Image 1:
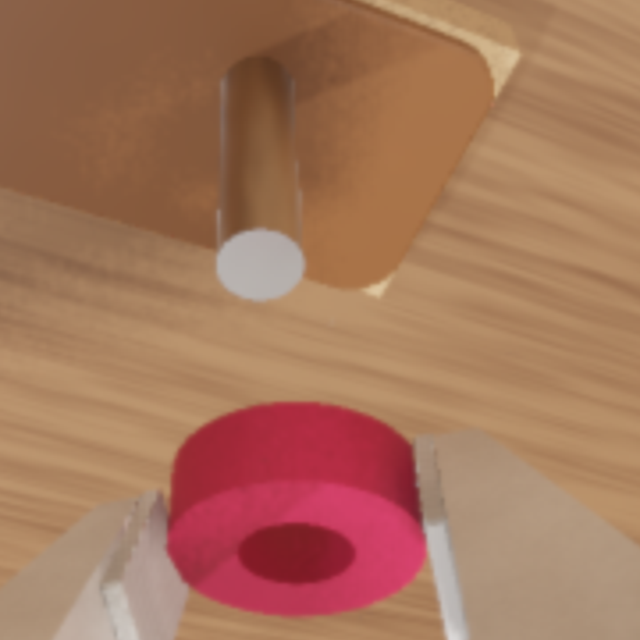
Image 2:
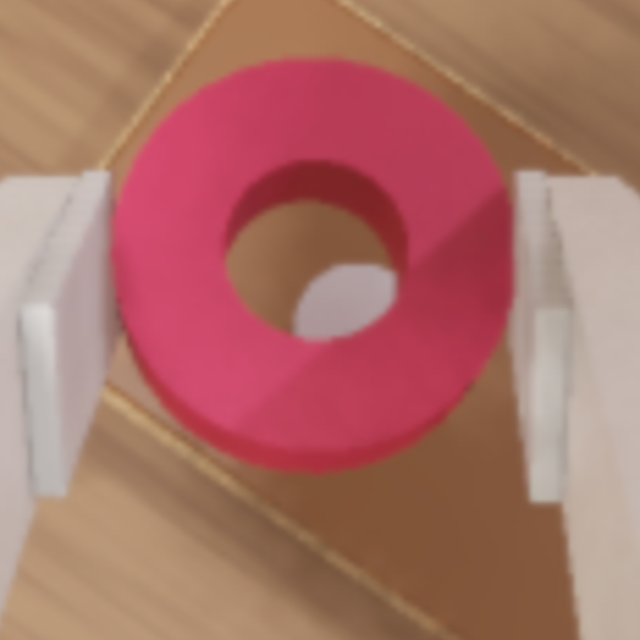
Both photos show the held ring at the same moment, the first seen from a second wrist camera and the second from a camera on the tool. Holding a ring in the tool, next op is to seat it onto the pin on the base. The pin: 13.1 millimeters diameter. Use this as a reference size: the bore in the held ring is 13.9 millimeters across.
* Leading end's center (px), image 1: (296, 477)
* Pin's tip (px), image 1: (260, 265)
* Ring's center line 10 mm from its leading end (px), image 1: (296, 547)
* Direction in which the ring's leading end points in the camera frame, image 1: [-0.01, -0.80, 0.60]
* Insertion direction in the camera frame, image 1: [-0.06, -0.70, 0.72]
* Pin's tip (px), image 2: (358, 326)
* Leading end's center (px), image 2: (308, 285)
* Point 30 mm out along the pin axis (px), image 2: (359, 296)
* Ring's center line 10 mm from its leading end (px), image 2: (315, 251)
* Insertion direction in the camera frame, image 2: [-0.01, 0.19, 0.98]
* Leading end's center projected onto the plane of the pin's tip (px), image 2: (317, 332)
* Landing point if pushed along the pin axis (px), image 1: (286, 256)
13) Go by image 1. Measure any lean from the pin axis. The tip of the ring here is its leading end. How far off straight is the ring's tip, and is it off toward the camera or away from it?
9°, toward the camera
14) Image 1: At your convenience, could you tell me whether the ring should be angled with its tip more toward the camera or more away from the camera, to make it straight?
Away
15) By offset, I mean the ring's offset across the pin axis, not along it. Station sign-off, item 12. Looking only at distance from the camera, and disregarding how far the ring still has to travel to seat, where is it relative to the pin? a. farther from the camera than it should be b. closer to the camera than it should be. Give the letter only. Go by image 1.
b
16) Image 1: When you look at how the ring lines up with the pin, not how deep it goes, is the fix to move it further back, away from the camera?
Yes
